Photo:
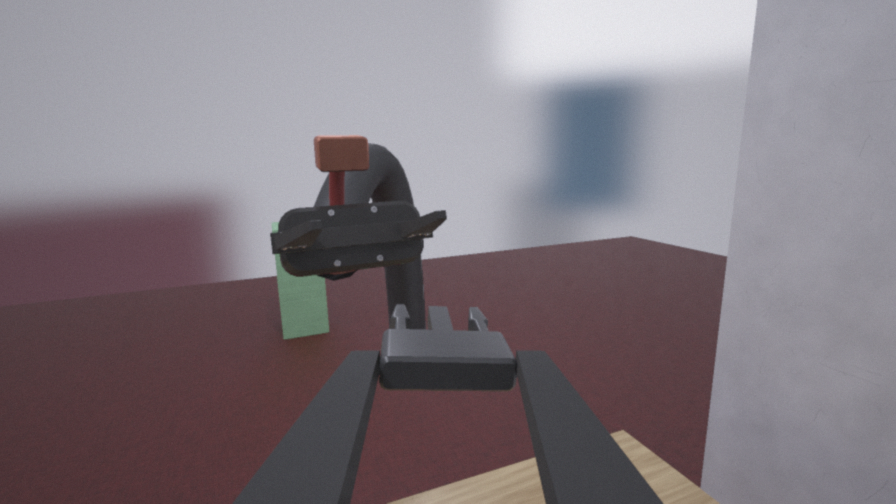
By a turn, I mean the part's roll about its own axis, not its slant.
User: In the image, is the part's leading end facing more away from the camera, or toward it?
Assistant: Away
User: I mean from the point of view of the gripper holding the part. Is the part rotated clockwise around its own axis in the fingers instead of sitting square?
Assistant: Yes
